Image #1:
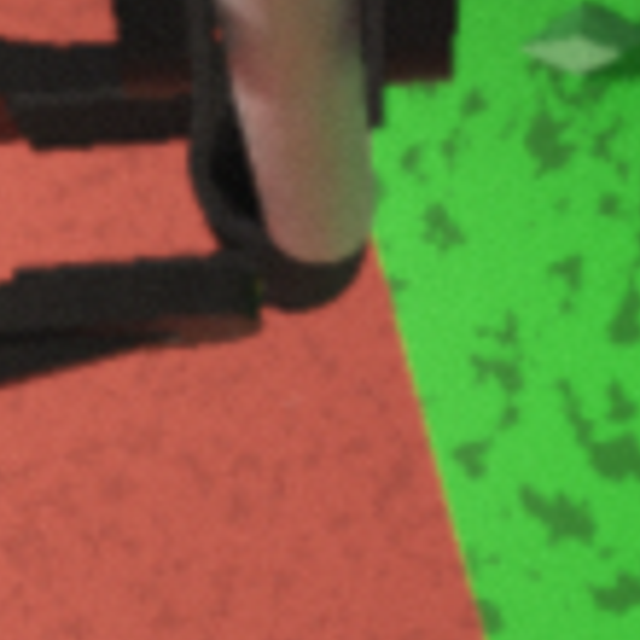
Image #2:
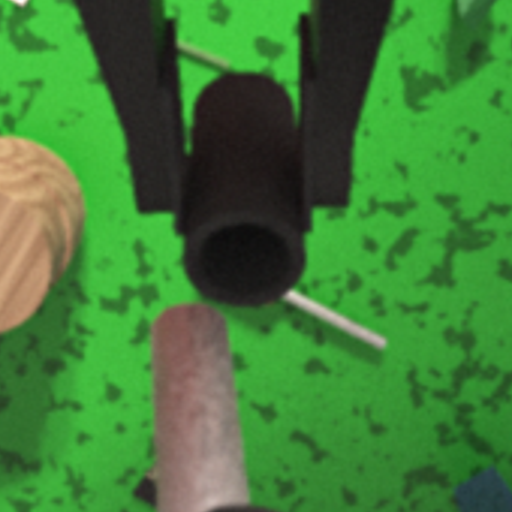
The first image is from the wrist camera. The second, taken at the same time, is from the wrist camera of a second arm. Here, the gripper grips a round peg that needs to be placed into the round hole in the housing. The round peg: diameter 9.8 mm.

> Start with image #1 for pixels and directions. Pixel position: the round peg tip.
[320, 209]
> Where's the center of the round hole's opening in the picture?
[272, 158]
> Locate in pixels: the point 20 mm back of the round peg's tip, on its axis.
[307, 126]
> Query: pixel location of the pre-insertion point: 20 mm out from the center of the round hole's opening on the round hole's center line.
[256, 96]
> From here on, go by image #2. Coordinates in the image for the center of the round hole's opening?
[244, 263]
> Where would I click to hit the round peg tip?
[189, 331]
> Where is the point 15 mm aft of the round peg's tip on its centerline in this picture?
[196, 421]
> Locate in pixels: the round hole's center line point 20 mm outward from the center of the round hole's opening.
[244, 376]
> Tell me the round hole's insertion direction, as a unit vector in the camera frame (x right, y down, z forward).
[0.00, -0.65, 0.76]
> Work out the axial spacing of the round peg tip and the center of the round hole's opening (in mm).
7.9 mm
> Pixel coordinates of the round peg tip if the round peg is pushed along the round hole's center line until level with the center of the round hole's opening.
[191, 289]
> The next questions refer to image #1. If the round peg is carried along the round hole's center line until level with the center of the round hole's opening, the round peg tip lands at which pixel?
[324, 229]
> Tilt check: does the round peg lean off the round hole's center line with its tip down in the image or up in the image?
down
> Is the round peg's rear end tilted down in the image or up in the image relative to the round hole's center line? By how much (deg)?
up, 5 degrees
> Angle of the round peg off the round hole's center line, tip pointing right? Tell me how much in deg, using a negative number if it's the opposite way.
0
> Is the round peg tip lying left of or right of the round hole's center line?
right
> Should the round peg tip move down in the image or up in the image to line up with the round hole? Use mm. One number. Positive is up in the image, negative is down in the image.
+6.7
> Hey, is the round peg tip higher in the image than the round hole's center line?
no
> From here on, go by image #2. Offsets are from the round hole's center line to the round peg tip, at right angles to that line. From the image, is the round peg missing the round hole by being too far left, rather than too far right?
Yes
